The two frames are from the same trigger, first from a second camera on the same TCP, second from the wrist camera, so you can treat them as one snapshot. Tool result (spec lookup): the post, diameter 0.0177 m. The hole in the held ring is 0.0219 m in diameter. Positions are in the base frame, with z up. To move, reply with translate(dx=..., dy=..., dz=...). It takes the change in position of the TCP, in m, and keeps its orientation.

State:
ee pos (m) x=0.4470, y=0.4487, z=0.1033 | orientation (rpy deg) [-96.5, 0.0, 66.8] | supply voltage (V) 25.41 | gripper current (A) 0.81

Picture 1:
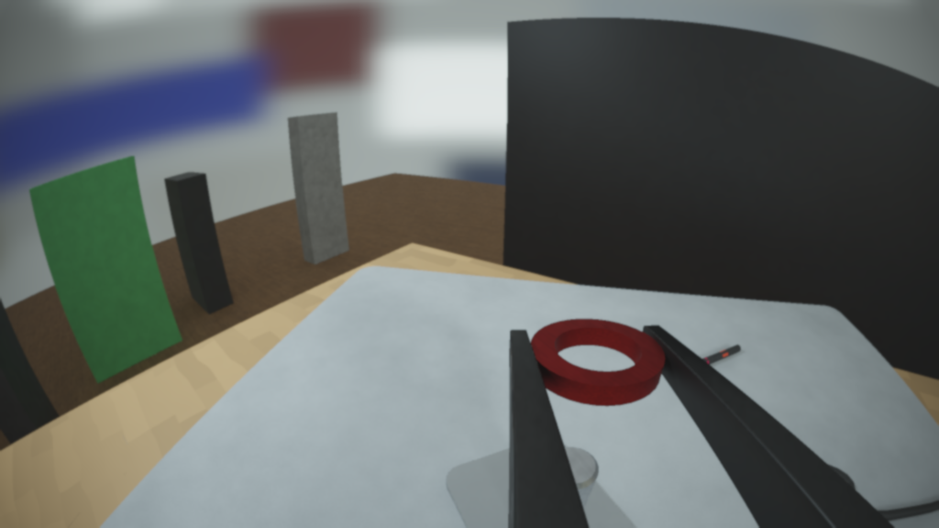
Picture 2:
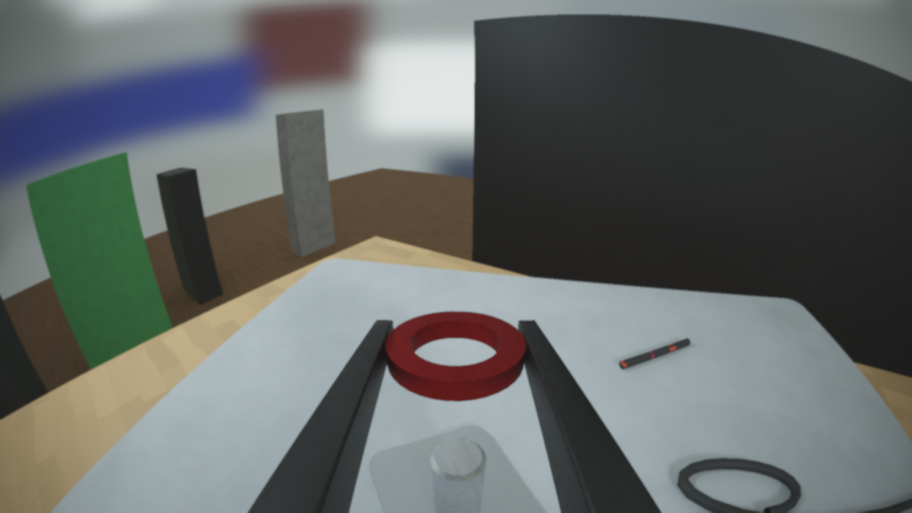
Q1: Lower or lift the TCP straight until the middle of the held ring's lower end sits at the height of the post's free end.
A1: translate(dx=0.0000, dy=0.0000, dz=-0.0403)
